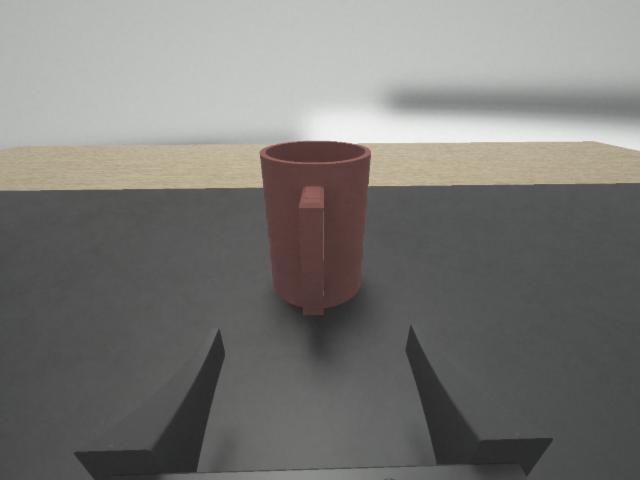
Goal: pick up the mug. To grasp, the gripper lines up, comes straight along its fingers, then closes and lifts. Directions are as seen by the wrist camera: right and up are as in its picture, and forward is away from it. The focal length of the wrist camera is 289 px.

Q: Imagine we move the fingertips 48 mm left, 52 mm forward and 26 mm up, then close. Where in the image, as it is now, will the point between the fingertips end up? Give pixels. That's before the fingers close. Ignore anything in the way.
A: (238, 266)

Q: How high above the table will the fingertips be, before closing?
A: 44 mm

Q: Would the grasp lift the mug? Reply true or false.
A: false
